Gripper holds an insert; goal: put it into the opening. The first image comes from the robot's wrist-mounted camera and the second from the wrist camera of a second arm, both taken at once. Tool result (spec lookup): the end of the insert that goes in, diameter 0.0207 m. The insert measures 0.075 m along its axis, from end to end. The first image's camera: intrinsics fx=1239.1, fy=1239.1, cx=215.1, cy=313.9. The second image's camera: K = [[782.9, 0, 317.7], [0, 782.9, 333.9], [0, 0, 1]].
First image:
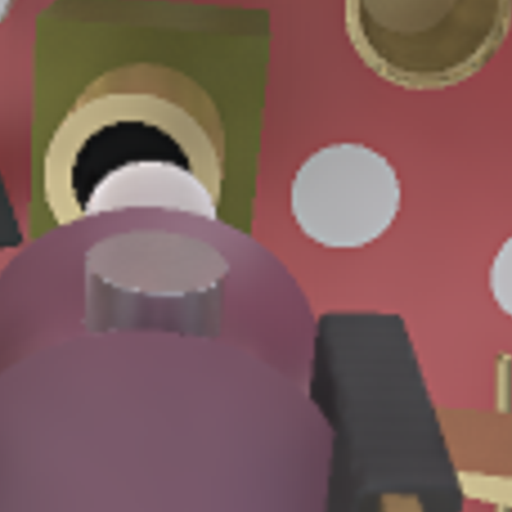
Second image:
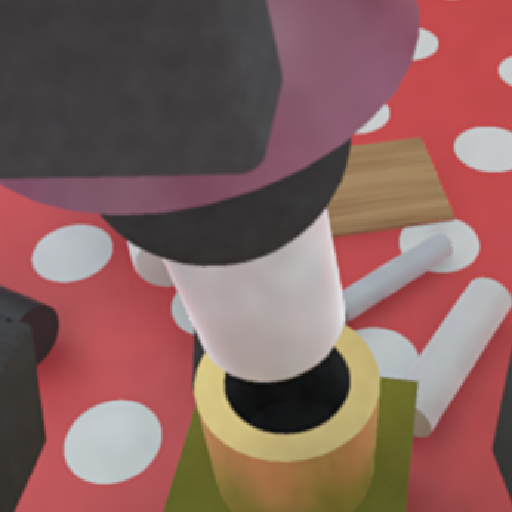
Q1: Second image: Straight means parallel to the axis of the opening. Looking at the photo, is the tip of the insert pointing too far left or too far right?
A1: It's pointing too far right.
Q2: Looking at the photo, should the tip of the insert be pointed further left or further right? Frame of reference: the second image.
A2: It should be pointed further left.
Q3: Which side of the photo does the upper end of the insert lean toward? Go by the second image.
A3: The left.
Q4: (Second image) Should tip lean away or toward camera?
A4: toward
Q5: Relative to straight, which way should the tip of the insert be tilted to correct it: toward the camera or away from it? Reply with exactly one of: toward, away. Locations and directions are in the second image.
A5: toward
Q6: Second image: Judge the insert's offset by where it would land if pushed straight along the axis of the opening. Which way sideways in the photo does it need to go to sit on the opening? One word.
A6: right
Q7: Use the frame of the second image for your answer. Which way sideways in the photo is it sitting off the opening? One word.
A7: left
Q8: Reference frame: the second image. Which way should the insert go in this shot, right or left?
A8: It should go right.
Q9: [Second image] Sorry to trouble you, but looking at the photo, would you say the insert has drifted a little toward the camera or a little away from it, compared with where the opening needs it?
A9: toward
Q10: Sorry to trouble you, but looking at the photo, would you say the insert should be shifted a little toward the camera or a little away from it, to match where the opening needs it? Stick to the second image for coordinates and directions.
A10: away
